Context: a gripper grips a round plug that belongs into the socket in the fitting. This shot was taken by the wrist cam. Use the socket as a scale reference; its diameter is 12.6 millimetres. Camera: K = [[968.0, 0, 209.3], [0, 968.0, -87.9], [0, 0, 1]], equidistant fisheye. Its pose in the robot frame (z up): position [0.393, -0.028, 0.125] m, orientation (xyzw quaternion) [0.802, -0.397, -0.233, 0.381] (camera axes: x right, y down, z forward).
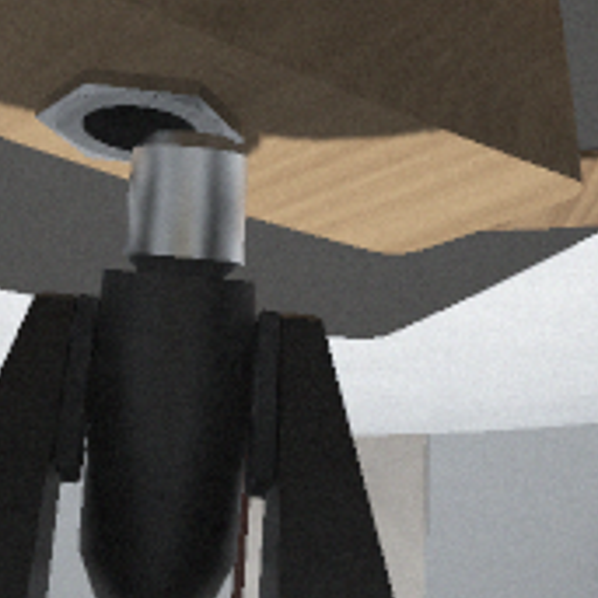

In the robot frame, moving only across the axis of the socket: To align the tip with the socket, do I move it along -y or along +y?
+y

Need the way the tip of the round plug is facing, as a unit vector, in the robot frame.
[0.22, 0.14, -0.97]

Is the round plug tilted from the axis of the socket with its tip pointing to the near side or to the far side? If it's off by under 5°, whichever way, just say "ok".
Near side

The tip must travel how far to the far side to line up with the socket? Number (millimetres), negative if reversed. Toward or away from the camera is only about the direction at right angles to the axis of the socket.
6.7

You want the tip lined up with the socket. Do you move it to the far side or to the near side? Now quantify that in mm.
Far side, 6.7 mm

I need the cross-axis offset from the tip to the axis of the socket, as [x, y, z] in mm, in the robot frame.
[-8.7, 1.4, 0.0]

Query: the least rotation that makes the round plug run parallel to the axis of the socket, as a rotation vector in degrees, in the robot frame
[-8, 13, 0]

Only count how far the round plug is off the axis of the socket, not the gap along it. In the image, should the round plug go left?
Yes

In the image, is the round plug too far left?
No

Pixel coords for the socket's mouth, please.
(139, 130)

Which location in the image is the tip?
(192, 137)

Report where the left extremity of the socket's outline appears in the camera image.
(81, 123)

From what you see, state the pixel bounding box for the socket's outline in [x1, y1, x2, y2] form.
[82, 104, 197, 152]

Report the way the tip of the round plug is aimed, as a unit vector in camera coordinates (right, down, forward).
[0.08, -0.92, 0.38]

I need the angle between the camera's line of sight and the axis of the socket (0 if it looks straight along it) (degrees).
66°

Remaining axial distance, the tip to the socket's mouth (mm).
3.2 mm

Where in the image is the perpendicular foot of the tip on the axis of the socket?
(136, 157)

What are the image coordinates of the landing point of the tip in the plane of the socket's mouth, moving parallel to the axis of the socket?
(195, 109)

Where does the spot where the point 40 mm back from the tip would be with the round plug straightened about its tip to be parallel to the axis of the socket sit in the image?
(157, 543)

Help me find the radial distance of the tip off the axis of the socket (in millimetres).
8.8 mm
